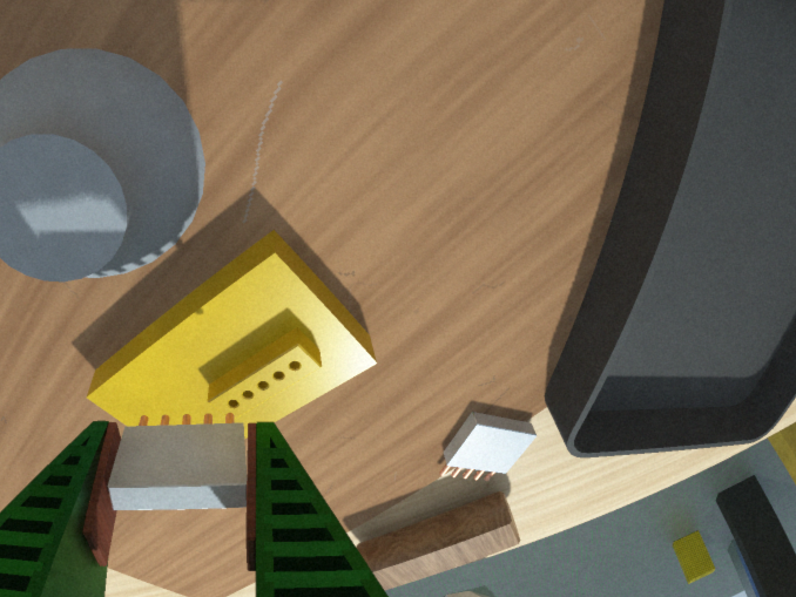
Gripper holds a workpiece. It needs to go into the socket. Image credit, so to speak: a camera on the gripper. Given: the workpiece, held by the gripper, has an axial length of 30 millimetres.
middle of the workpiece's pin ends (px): (186, 417)
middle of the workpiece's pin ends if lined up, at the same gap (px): (263, 420)

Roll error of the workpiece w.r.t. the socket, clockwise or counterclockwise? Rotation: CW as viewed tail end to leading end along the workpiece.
clockwise
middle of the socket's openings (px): (262, 385)
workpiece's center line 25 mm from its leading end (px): (179, 482)
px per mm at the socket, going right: 4.0

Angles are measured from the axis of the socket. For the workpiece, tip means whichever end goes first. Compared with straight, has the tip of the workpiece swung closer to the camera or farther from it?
farther

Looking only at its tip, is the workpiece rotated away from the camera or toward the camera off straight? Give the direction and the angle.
Away from the camera, 15.8°
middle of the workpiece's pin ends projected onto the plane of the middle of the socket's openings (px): (191, 382)
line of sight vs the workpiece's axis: 31.2 deg

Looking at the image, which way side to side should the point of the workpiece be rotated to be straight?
Right
